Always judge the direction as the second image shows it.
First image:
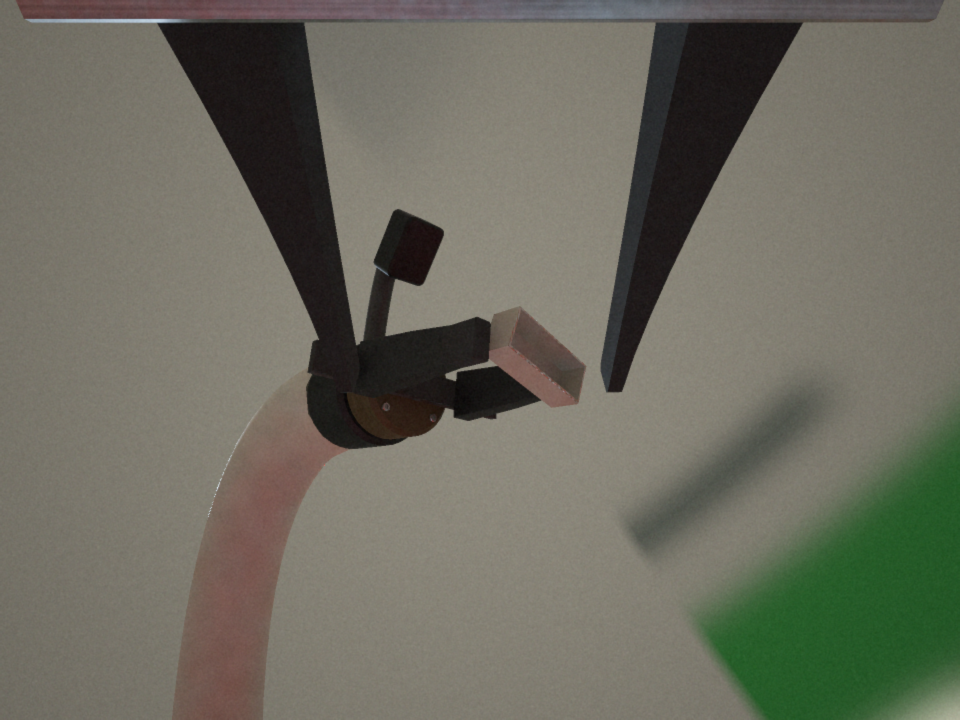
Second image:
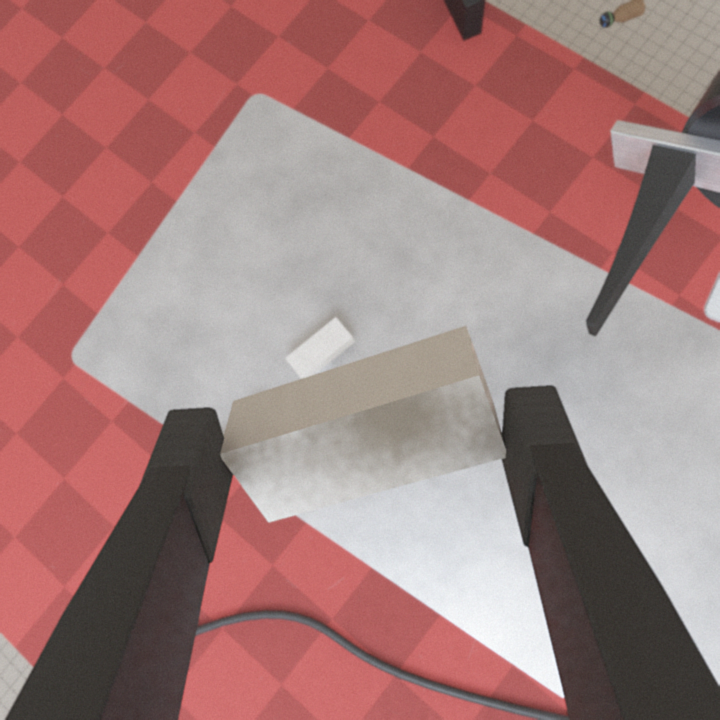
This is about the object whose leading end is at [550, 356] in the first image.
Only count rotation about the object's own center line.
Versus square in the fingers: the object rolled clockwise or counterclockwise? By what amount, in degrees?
Counterclockwise, 17°
